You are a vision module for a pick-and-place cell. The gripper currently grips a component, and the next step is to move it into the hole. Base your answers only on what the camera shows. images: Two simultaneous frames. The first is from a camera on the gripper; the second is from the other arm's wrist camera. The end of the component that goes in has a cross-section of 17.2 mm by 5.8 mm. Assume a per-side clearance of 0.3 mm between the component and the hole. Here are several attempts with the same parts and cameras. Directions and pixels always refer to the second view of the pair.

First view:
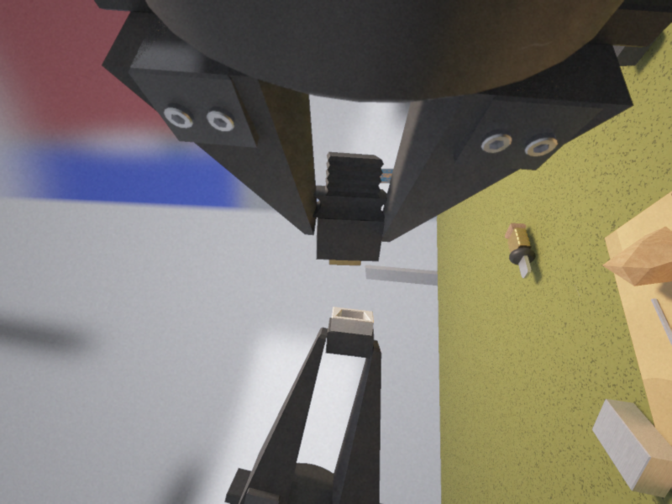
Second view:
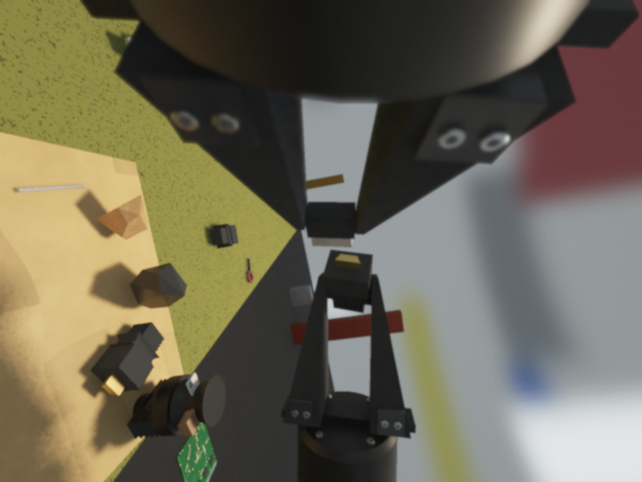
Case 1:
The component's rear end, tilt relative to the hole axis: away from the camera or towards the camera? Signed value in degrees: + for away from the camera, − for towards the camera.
-1.3
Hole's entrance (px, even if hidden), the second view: x=332, y=240
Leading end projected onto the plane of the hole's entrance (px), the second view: x=347, y=230
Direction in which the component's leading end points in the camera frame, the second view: [-0.10, -0.69, -0.72]

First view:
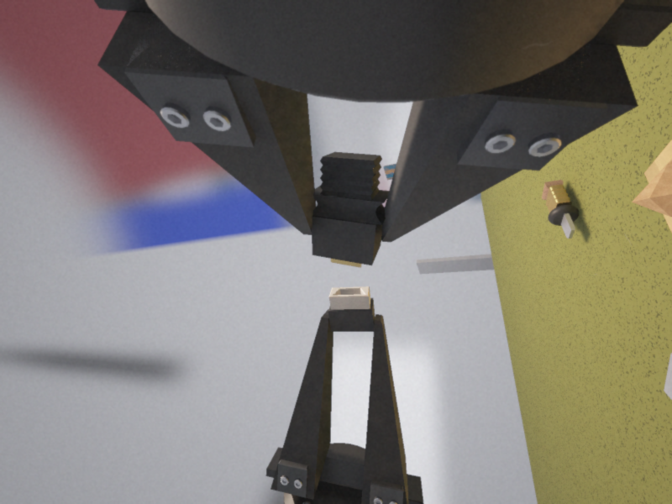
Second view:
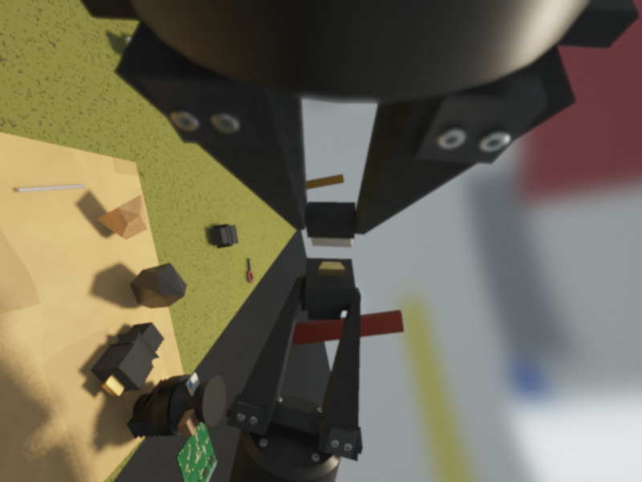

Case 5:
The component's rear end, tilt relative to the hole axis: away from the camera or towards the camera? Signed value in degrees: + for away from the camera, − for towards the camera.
-1.0
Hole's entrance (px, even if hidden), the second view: x=332, y=240
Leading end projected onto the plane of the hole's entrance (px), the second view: x=329, y=244
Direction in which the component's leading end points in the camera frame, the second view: [0.09, -0.69, -0.72]

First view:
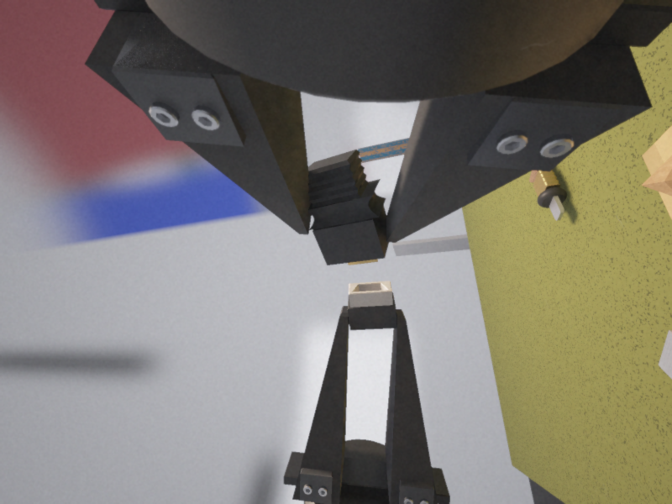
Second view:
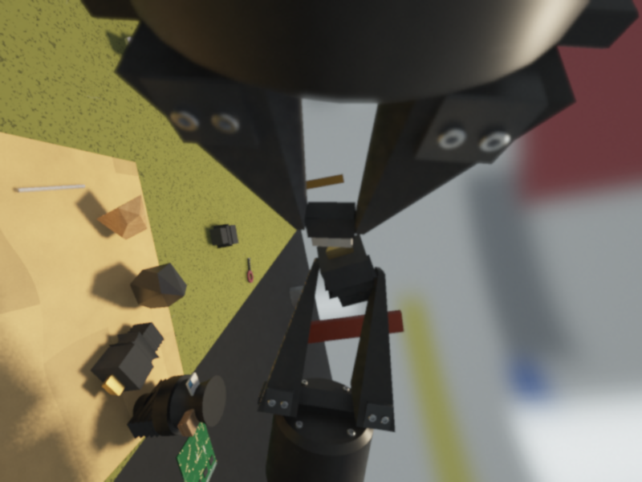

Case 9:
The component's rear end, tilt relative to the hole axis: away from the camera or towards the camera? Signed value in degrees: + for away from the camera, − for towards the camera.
-4.5
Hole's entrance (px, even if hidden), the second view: x=332, y=240
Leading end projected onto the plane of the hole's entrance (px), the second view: x=337, y=231
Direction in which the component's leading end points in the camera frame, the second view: [-0.28, -0.70, -0.66]

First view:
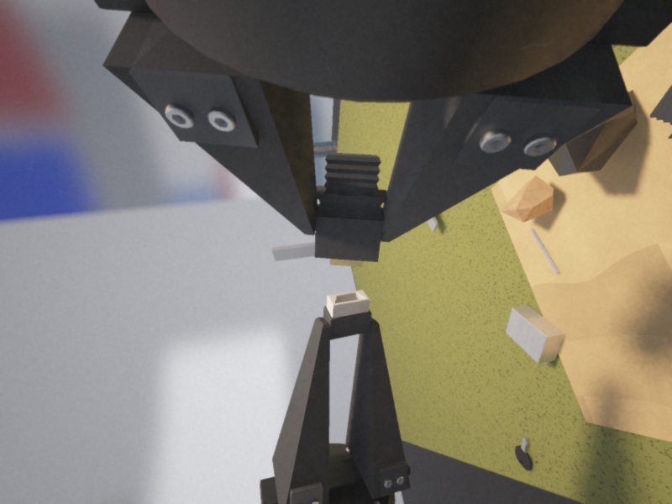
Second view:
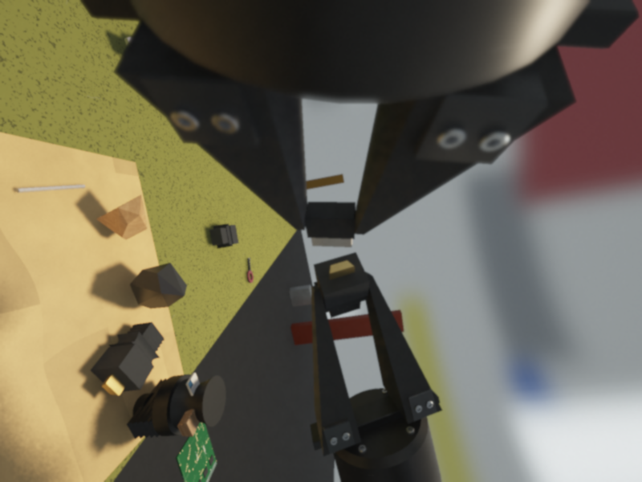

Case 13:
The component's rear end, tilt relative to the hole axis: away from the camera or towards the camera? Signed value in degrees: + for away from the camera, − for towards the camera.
4.0
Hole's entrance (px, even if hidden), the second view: x=332, y=240
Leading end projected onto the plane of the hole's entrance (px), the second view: x=339, y=242
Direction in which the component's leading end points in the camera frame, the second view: [-0.07, -0.62, -0.78]

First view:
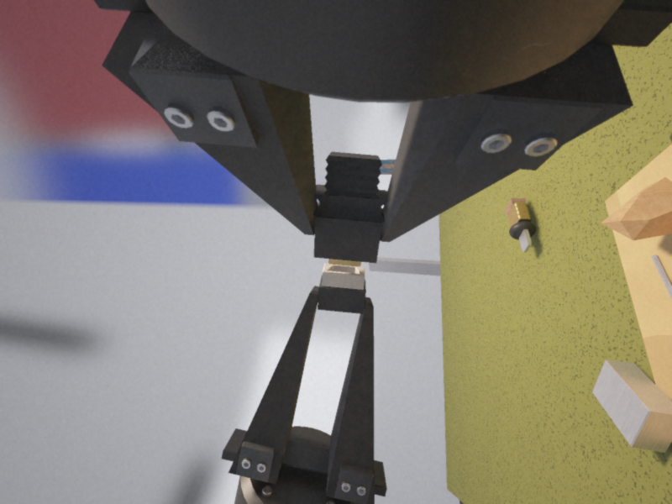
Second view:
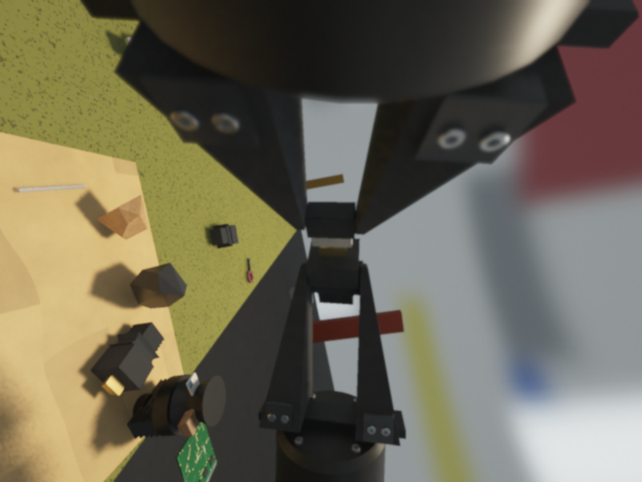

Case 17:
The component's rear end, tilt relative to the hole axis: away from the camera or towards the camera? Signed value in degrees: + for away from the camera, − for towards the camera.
0.0
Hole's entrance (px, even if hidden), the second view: x=332, y=240
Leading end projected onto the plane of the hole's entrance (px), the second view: x=332, y=240
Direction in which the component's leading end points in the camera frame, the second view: [-0.08, -0.67, -0.74]
